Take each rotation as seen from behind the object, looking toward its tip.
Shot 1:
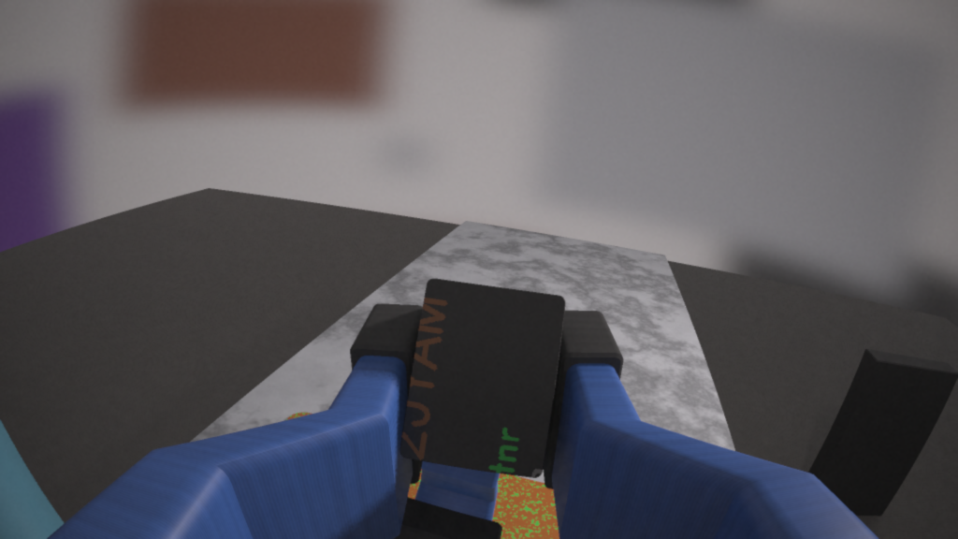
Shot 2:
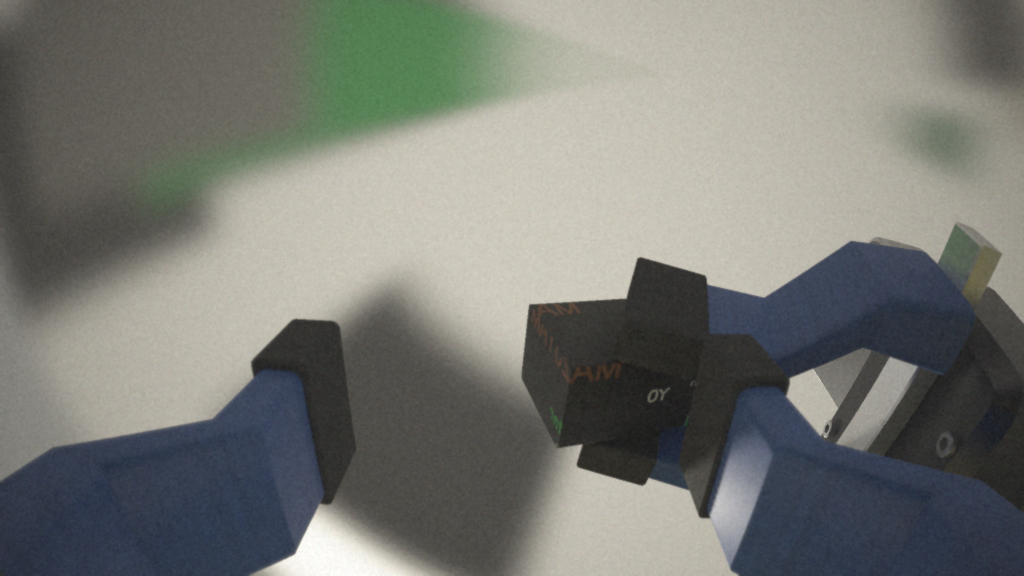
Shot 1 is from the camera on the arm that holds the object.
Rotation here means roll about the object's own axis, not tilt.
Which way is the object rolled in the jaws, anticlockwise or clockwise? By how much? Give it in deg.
6° clockwise
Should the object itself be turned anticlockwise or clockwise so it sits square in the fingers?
Anticlockwise
